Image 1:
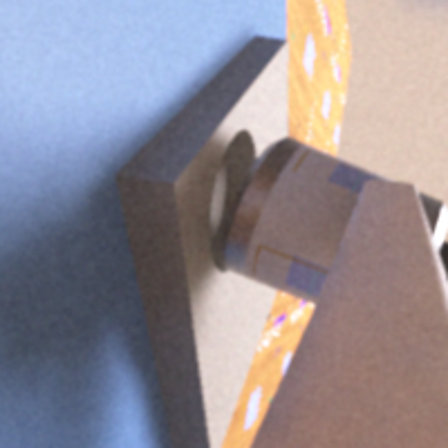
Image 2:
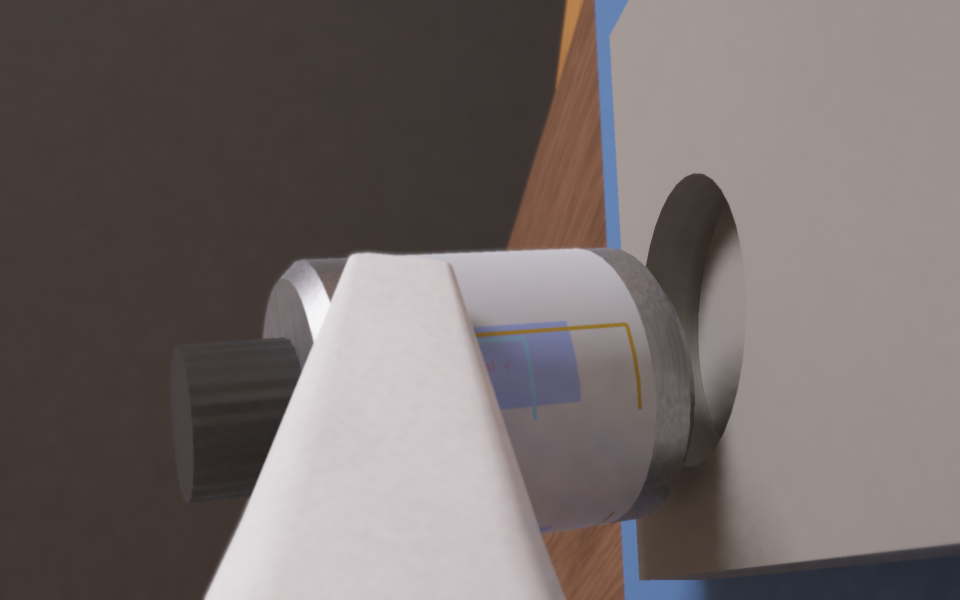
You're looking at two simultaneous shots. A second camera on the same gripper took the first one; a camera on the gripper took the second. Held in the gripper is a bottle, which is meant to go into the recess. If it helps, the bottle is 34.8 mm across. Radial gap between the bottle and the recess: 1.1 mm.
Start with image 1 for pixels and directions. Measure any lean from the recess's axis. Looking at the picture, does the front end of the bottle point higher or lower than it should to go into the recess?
higher
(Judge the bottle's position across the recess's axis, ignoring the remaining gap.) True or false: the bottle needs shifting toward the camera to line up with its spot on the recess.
False
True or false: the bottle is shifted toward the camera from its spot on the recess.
True
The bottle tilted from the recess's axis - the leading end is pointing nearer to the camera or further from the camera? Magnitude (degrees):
further, 0.1°
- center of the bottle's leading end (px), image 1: [253, 200]
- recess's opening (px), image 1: [236, 200]
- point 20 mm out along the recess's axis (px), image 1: [314, 211]
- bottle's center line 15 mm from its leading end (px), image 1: [312, 224]
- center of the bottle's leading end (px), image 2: [625, 381]
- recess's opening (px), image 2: [686, 319]
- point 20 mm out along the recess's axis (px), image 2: [532, 314]
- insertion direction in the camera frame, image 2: [0.99, 0.04, 0.15]
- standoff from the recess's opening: 7 mm
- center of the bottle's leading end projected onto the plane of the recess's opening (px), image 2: [673, 382]
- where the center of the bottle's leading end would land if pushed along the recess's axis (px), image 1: [226, 196]
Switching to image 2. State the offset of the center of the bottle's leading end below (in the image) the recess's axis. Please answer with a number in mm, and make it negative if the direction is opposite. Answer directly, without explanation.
+8
